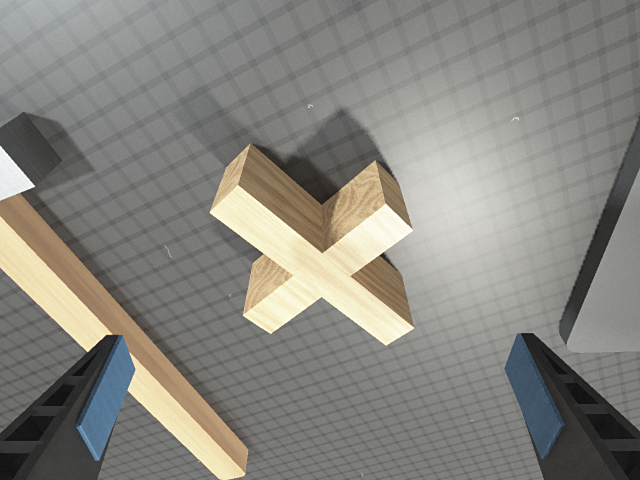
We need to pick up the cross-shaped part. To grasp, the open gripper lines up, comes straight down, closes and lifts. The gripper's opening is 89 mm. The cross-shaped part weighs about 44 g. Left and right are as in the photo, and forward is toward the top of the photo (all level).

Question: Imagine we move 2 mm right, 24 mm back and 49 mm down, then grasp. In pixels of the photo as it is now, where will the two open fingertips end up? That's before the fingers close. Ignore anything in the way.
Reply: [199, 288] and [450, 287]

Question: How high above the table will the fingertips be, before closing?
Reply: 40 mm

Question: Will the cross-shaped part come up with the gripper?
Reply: No
